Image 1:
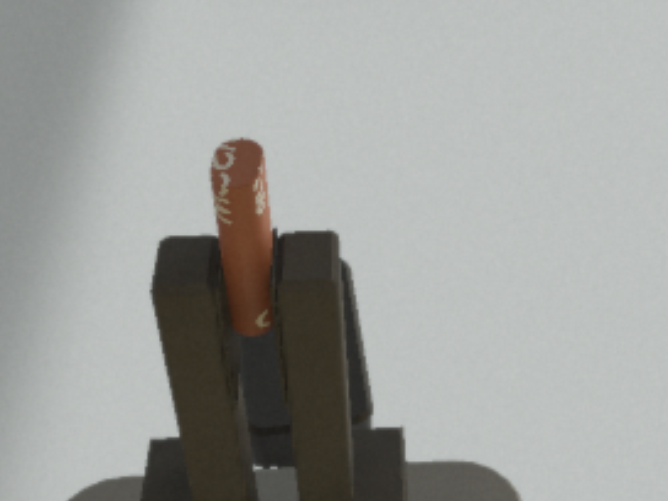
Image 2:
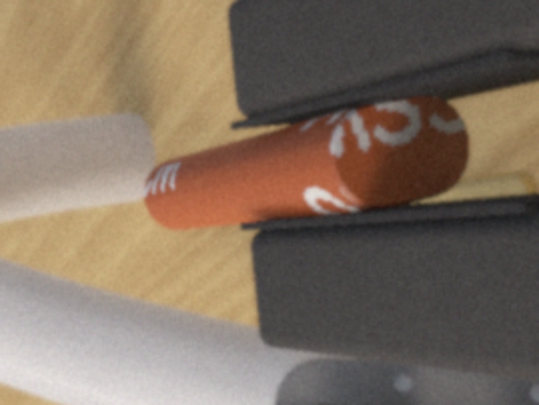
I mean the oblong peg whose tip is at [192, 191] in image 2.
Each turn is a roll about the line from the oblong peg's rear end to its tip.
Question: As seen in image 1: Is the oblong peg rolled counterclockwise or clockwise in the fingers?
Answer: Clockwise

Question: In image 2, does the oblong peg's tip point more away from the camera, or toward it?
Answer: Away

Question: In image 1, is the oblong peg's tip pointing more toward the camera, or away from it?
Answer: Toward
